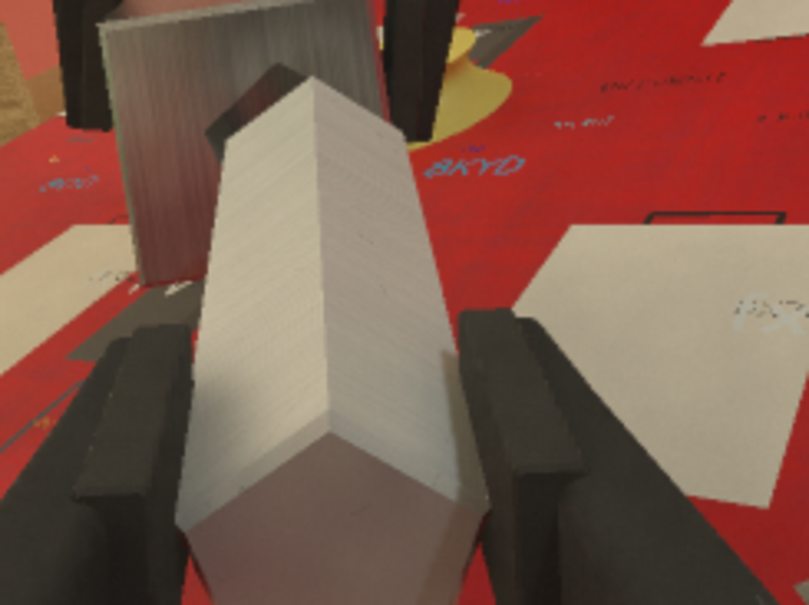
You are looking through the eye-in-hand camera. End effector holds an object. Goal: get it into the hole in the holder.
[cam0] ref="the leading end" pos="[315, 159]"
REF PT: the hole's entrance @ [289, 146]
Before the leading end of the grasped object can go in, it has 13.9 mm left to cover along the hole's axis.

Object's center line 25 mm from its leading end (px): [319, 230]
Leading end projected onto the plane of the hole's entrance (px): [314, 138]
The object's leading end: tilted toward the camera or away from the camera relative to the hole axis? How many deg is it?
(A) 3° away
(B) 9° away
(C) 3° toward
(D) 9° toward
D
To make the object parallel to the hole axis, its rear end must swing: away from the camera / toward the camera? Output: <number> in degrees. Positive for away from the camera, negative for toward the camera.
-9
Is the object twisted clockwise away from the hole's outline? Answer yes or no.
Yes
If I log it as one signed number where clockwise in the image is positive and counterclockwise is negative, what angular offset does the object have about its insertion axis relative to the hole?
6°
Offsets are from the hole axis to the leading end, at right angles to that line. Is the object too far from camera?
No
